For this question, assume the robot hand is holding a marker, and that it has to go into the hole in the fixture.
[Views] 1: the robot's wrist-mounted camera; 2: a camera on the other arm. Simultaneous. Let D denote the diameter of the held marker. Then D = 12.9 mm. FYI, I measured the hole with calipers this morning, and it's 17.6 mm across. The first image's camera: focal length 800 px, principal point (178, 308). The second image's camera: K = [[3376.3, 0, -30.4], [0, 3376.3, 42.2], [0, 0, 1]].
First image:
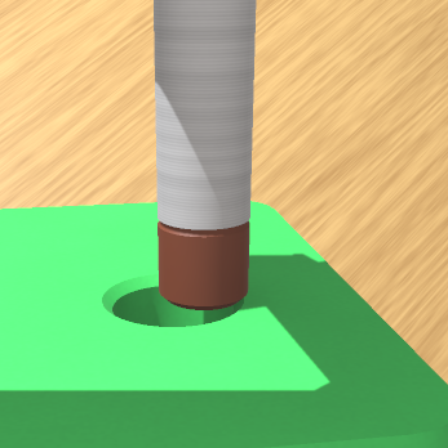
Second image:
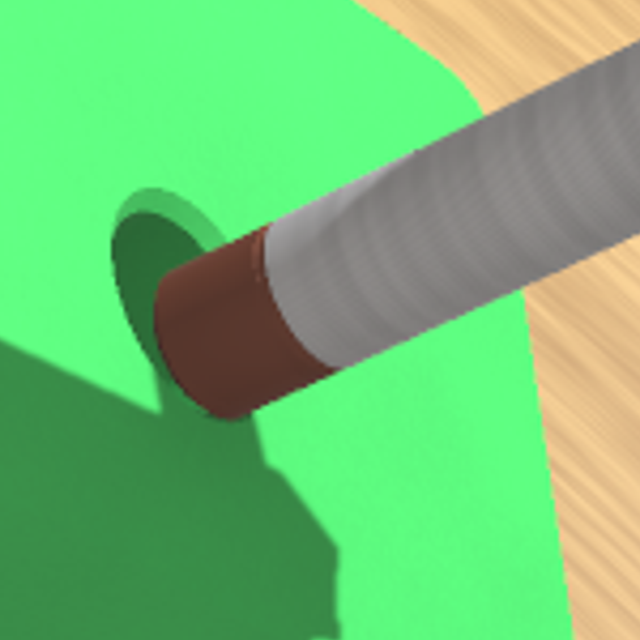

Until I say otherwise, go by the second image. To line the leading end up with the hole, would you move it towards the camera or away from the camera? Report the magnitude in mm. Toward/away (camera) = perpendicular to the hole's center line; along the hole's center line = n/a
away, 2.9 mm
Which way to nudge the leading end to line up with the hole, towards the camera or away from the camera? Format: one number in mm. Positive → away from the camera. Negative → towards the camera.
2.9
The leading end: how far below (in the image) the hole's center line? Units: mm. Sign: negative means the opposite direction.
3.3
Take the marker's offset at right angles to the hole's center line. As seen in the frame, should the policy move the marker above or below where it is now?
Above
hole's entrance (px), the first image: (173, 298)
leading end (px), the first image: (203, 295)
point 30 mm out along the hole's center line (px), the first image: (172, 84)
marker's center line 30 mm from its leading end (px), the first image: (204, 82)
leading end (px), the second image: (196, 348)
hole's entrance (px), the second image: (193, 304)
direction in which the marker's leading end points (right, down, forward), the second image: [-0.74, 0.42, 0.52]
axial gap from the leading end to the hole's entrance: 0.2 mm
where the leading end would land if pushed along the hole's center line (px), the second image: (194, 349)
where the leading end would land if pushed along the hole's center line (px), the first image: (203, 297)
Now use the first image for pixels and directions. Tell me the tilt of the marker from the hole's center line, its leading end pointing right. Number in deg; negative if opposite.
0
